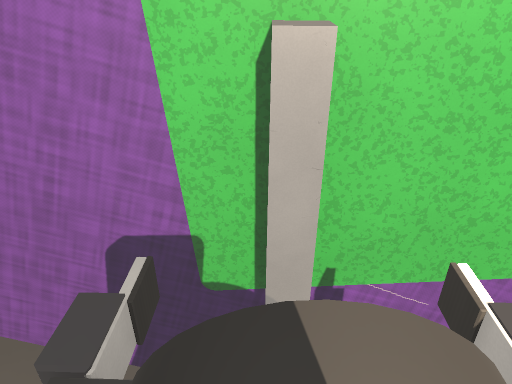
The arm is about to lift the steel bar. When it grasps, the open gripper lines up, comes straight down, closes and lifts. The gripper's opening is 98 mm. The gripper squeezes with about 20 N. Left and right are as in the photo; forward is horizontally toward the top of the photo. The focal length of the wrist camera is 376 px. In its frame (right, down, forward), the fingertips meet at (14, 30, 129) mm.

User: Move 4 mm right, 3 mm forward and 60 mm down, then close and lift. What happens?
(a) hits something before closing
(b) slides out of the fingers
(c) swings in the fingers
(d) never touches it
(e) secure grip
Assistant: d

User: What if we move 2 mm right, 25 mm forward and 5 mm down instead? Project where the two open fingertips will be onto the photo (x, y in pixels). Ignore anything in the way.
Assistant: (157, 207) and (461, 212)

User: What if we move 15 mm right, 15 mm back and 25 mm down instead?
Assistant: (212, 265) and (447, 270)

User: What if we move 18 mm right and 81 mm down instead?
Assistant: (230, 174) and (416, 176)

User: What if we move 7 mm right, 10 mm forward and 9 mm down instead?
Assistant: (179, 239) and (460, 244)

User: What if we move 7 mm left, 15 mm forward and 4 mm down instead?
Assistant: (133, 233) and (428, 238)

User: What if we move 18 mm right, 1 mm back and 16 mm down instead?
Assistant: (213, 250) and (472, 256)
